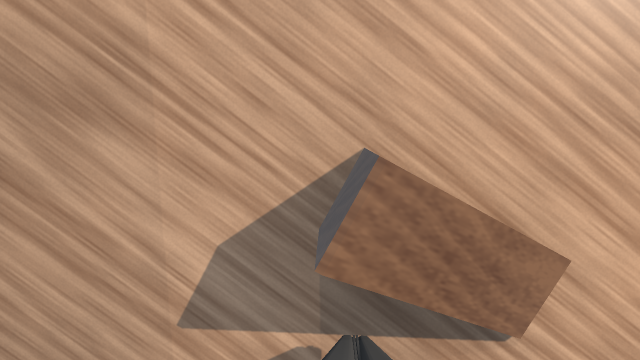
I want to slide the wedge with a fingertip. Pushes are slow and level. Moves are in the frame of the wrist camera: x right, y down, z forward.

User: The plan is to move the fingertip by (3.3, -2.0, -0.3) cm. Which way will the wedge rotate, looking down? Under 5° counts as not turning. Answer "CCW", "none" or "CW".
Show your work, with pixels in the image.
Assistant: The push goes from (354, 352) to (472, 288).
In the image, it goes mostly right.
The center of mass is at (423, 239).
The push's line passes below the center of mass.
Pushing right, below the center of mass, turns it counterclockwise.
Answer: CCW

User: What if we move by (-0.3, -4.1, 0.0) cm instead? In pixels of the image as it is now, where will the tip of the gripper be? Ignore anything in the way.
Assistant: (345, 211)
